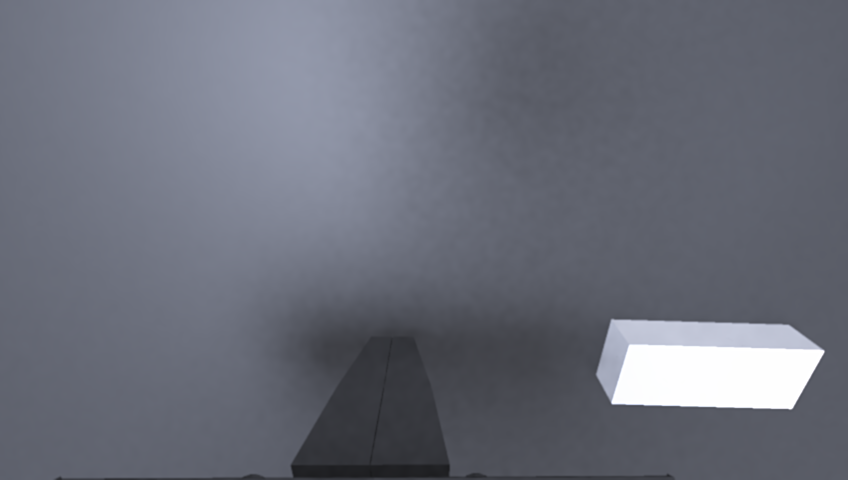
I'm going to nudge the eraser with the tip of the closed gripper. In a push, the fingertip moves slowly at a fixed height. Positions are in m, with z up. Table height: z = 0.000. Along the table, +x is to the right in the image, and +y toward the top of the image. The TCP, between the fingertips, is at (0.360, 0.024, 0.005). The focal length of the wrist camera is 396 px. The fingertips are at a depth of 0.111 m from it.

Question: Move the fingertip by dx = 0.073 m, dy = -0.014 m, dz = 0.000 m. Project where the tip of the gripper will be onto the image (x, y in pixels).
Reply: (642, 380)

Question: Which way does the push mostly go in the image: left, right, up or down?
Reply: right

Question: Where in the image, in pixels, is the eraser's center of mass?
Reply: (701, 363)

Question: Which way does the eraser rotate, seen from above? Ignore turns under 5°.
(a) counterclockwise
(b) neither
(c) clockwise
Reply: a

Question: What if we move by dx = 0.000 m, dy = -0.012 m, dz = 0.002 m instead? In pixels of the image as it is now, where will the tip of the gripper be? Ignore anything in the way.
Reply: (393, 382)
